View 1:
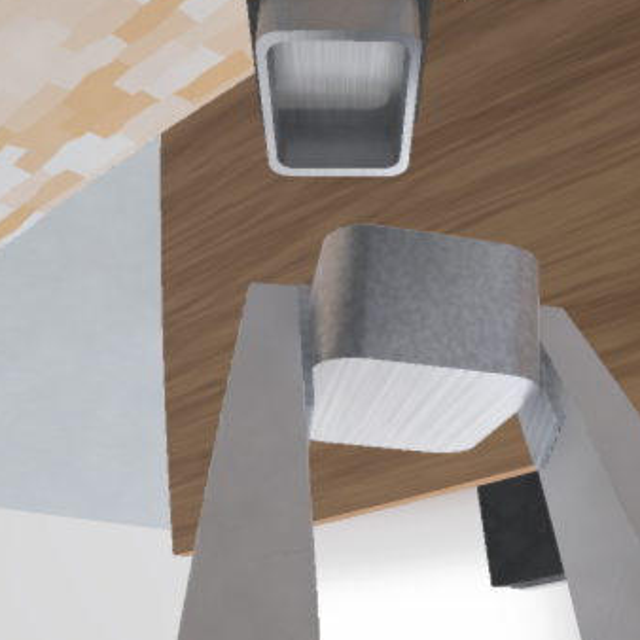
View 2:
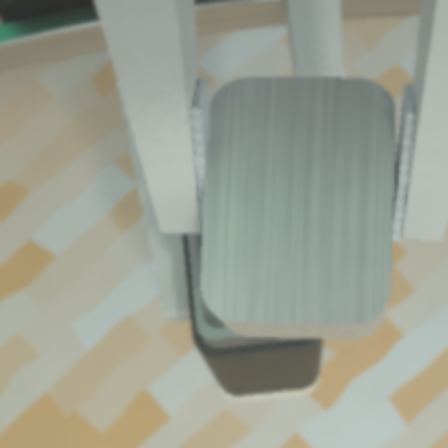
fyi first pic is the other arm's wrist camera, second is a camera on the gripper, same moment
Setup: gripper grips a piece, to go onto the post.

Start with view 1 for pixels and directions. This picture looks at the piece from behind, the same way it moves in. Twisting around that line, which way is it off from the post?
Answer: Clockwise.
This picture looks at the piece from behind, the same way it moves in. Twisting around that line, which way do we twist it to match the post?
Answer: Counterclockwise.
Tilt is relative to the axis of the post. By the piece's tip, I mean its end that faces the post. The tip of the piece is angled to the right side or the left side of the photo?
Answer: It is angled to the right side.
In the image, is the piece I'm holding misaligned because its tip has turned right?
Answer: Yes
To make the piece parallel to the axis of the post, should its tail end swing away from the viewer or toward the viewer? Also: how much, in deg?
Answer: Toward, 3°
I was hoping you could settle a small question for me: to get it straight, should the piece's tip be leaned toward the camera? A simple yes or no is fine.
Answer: No
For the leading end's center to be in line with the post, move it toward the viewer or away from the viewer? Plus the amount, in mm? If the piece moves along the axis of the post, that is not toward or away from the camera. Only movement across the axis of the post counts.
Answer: Toward, 5 mm
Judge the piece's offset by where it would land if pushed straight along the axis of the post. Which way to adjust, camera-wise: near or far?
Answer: Near.
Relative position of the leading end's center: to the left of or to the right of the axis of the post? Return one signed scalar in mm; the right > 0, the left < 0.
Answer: 9
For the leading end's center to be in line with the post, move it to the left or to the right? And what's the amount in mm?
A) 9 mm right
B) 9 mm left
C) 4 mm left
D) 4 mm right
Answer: B
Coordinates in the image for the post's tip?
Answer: (338, 110)
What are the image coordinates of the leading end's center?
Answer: (409, 296)
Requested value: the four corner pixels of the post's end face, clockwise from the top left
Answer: (253, 31), (423, 32), (406, 176), (270, 176)
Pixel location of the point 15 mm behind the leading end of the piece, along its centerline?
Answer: (403, 411)
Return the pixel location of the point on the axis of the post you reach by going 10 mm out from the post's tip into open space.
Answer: (337, 168)
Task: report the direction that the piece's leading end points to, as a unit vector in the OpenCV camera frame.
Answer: [0.06, -0.96, 0.26]
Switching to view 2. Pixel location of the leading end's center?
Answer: (304, 223)
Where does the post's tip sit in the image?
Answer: (249, 249)
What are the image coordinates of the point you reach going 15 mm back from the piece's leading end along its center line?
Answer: (298, 195)
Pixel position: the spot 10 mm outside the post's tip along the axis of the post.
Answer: (245, 233)
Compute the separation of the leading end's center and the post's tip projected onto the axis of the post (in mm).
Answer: 26 mm
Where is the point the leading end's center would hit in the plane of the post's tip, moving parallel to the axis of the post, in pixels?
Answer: (304, 269)
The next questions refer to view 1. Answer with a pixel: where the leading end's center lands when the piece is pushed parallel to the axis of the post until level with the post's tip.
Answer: (403, 132)
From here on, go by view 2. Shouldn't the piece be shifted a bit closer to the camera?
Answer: No
